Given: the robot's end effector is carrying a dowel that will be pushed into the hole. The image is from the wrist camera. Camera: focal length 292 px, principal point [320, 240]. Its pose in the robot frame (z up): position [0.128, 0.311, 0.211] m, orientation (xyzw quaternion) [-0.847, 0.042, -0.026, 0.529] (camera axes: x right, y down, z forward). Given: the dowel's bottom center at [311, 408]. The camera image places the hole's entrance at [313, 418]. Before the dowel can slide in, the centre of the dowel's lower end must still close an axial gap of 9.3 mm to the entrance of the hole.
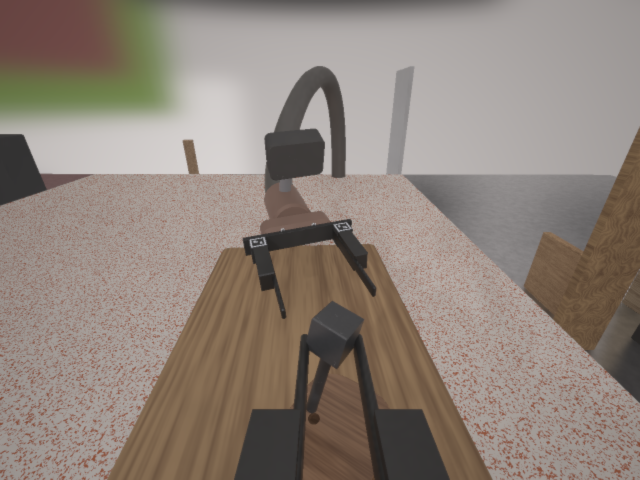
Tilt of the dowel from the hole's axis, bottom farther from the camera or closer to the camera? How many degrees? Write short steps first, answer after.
Bottom at [311, 408]
50 mm back along its center line: [334, 332]
If it were straight, that would be at [309, 329]
The difference has a component of 1.7 px closer to the camera
At about 1.76 px/mm, that's 1.7 / 1.76 = 1.0 mm
Its top leans asin(1.0 / 50) = 1° that way, so its bottom points farther from the camera
Answer: Farther, 1 degree
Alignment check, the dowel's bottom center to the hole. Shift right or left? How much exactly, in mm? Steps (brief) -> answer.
Bottom at [311, 408], hole at [313, 418]
Gap along the axis ≈ 9.3 mm
Pushed straight in, it lands at [311, 420]
Its miss has a component of 2.3 px left
Scale that way ≈ 2.01 px/mm
Offset = 2.3 / 2.01 = 1.1 mm
Answer: Right, 1.1 mm
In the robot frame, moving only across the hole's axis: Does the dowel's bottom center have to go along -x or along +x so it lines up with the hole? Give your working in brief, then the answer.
Move right ≈ 1.1 mm, along [1.00, -0.06, 0.00]
Move farther from the camera ≈ 0.7 mm, along [0.06, 1.00, 0.00]
x: 1.1 × 1.0 + 0.7 × 0.06 = 1.1 mm
Answer: +x
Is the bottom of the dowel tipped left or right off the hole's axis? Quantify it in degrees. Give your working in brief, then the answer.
Bottom at [311, 408]
50 mm back along its center line: [334, 332]
If it were straight, that would be at [309, 329]
The difference has a component of 24.9 px right
At about 2.45 px/mm, that's 24.9 / 2.45 = 10.2 mm
Its top leans asin(10.2 / 50) = 12° that way, so its bottom points left
Answer: Left, 12 degrees
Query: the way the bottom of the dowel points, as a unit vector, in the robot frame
[-0.20, 0.03, -0.98]
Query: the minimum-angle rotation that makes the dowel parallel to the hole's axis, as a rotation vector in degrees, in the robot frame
[-2, -12, 0]
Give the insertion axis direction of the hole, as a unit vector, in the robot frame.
[0.00, 0.00, -1.00]
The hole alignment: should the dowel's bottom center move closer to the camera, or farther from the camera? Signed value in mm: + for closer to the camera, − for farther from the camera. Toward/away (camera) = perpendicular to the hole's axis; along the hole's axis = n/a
-0.7
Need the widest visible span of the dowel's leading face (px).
12 px
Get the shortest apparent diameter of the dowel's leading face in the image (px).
10 px
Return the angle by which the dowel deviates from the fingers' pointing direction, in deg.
81 degrees
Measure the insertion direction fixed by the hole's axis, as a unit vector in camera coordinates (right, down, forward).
[0.00, 0.90, 0.44]
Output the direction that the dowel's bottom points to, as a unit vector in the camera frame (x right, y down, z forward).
[-0.20, 0.87, 0.44]
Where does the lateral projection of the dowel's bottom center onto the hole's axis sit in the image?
[313, 406]
